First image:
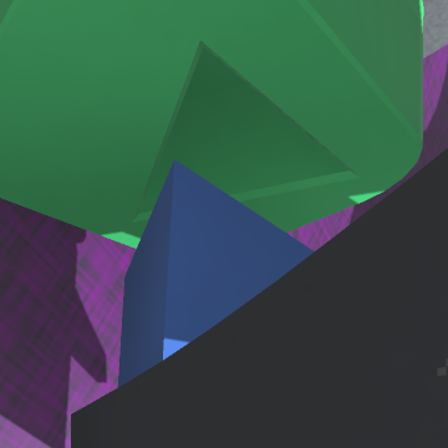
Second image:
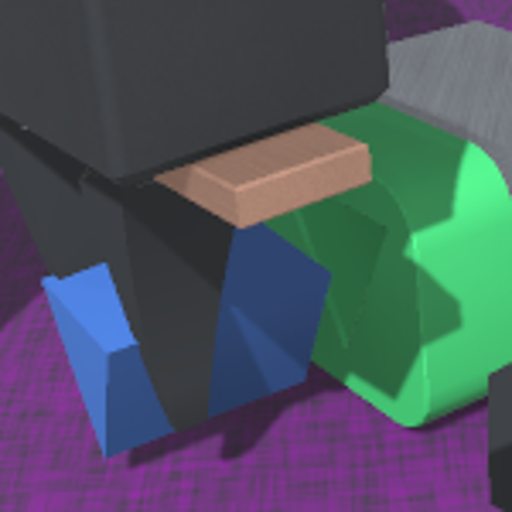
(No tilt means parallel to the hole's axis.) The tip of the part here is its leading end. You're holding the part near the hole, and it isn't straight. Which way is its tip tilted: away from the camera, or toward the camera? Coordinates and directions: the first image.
away

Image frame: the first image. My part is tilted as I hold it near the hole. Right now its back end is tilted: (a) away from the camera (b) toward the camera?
b

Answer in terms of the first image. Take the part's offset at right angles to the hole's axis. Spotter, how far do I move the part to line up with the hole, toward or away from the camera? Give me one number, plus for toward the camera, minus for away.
+3 mm

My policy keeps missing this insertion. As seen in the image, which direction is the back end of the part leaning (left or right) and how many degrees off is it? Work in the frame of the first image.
Left, 2.2 degrees

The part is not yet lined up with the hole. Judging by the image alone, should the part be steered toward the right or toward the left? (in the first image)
Toward the right

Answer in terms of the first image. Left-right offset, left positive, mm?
4 mm
